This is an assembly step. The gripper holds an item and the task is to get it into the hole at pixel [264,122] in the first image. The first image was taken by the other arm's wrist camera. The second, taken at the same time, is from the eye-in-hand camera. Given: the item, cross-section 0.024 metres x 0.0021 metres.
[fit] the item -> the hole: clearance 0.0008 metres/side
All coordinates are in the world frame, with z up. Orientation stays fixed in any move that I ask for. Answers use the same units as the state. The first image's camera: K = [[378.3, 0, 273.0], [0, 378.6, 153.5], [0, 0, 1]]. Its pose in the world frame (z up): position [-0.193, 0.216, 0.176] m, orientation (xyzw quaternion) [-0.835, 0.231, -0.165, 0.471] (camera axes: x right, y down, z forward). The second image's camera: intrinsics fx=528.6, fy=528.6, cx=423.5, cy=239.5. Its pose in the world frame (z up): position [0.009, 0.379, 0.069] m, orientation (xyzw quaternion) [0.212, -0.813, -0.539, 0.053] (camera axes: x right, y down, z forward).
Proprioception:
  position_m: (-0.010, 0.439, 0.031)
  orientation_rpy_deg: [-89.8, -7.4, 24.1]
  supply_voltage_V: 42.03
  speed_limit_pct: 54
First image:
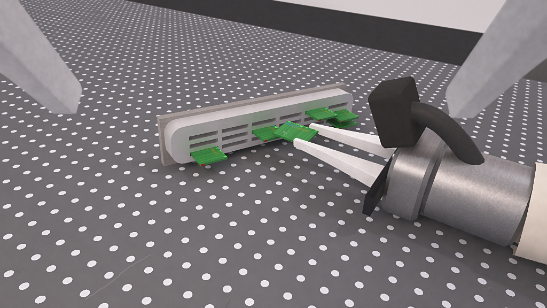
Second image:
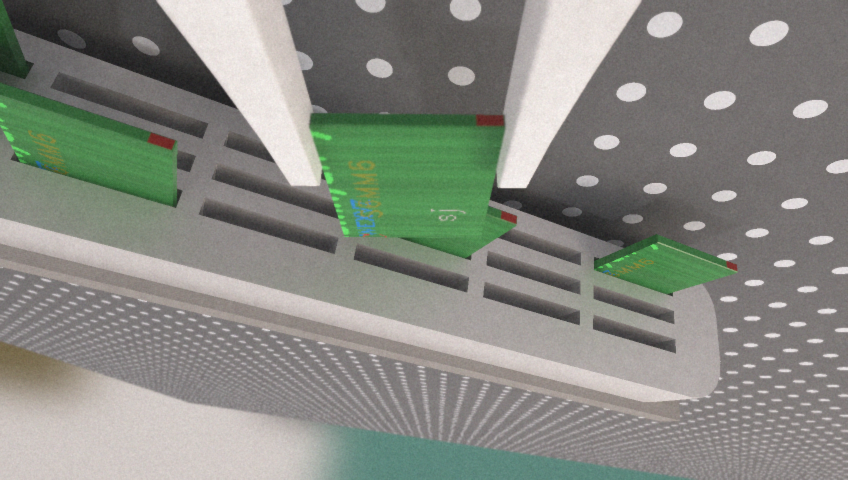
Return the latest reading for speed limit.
54%
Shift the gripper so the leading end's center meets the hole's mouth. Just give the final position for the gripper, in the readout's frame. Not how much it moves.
(-0.017, 0.454, 0.031)
